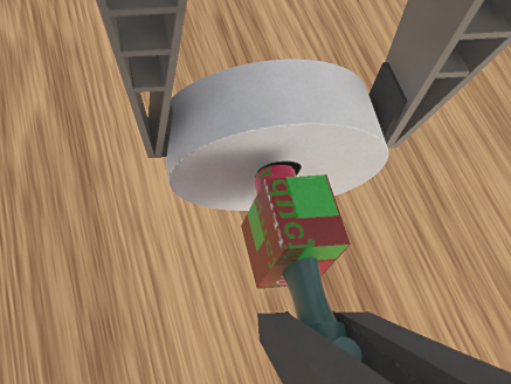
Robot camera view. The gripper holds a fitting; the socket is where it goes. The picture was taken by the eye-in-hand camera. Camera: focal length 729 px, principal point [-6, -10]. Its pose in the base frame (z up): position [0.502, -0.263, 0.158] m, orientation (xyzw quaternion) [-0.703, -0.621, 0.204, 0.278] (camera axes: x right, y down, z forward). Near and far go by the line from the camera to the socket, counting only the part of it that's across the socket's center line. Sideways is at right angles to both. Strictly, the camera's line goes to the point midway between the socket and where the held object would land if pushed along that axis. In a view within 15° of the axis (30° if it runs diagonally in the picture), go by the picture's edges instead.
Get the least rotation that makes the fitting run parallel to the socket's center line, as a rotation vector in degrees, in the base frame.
[0, 0, -2]
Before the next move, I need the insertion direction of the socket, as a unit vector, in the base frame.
[-0.99, 0.14, 0.05]
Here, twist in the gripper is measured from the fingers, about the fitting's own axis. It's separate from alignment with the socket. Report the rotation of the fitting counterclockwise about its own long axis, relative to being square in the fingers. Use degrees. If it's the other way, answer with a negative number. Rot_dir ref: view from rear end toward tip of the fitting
0
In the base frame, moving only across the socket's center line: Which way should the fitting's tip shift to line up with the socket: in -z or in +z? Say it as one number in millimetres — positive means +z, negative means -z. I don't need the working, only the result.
-3.4
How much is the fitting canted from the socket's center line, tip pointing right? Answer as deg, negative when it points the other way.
-2
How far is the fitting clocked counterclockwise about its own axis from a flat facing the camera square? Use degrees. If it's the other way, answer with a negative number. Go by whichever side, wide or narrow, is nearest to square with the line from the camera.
-18
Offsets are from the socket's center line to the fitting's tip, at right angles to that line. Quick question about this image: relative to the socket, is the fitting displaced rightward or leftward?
It's displaced leftward.
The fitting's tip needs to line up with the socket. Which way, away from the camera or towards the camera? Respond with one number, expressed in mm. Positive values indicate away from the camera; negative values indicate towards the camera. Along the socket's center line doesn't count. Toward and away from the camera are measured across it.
4.3
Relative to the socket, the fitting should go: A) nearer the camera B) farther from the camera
B
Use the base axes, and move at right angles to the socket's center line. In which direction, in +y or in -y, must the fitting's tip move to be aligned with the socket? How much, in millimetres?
2.9 mm +y
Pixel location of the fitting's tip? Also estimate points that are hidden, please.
[273, 175]
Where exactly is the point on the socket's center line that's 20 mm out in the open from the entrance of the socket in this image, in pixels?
[299, 258]
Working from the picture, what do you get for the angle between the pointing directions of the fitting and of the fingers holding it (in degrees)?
59
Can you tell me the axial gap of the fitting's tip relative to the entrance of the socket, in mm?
2.0
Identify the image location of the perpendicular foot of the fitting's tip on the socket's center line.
[279, 181]
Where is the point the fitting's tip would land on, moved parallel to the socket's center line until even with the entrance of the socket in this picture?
[271, 166]
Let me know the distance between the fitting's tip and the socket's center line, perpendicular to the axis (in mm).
4.4
